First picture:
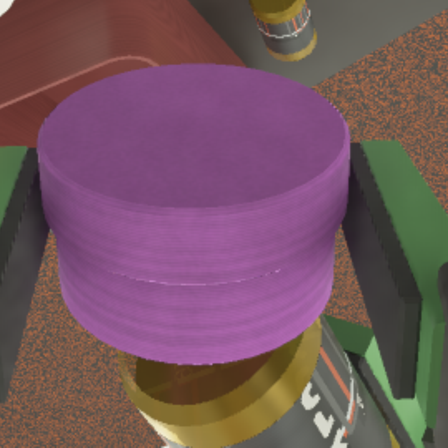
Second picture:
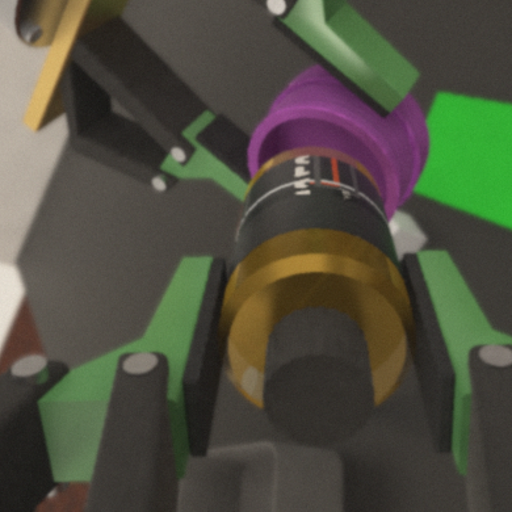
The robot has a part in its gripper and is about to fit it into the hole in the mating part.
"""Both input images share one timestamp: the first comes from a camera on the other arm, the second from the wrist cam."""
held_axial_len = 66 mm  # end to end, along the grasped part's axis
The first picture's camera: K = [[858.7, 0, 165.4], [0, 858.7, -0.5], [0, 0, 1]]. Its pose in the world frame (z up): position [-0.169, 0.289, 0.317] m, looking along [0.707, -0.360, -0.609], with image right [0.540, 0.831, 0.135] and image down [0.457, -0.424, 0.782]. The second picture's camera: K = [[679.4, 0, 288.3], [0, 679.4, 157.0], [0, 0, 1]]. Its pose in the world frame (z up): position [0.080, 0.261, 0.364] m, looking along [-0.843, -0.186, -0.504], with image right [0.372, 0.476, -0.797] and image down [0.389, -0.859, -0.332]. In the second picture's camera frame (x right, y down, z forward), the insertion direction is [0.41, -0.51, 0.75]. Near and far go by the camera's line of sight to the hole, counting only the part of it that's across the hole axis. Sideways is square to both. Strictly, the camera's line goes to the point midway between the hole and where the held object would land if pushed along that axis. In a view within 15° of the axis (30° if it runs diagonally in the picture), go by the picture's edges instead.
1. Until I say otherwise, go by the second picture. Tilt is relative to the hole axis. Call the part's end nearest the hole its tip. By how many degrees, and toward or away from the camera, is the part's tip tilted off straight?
23 degrees, away from the camera.
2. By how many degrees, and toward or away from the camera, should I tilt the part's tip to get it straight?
23 degrees, toward the camera.
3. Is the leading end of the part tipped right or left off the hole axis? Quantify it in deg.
14° left
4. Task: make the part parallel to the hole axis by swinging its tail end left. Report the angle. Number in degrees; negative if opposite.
14
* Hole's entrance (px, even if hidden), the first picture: [195, 267]
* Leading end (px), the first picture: [204, 318]
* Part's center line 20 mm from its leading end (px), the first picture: [253, 388]
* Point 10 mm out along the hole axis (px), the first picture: [196, 322]
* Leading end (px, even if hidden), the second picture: [312, 208]
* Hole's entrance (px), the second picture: [319, 179]
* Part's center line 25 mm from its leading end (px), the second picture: [314, 260]
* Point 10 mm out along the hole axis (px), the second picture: [304, 201]
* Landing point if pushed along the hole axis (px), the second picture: [330, 182]
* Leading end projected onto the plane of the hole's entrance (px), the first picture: [203, 257]
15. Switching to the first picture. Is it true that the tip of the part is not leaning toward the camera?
No
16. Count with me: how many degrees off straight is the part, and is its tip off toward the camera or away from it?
12 degrees, toward the camera.
